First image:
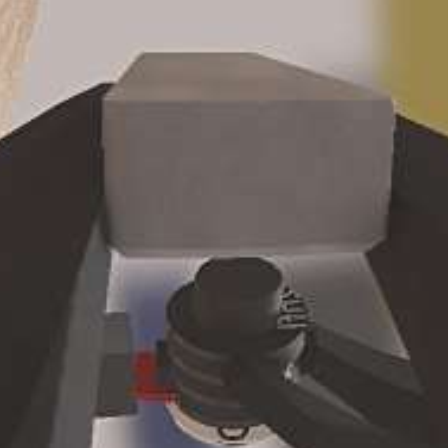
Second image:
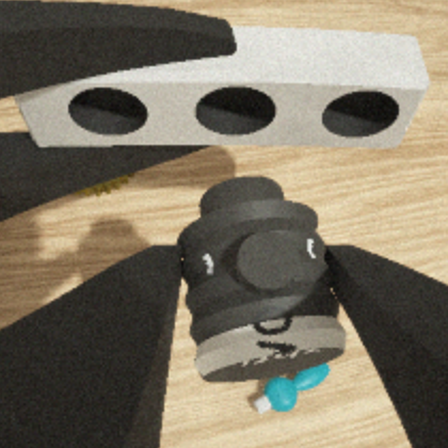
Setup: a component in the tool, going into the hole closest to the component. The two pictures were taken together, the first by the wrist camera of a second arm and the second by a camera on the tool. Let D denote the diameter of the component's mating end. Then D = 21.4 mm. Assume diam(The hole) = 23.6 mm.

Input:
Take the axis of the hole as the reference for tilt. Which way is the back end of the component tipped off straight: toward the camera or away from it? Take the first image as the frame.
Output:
The back end is tipped away from the camera.

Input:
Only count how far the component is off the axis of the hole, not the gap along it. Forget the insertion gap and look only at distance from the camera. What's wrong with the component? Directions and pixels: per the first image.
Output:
Too far from the camera.

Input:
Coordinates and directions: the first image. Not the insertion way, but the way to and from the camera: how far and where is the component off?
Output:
1 mm too far from the camera

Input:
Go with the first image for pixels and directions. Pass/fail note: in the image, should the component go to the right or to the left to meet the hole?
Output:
To the left
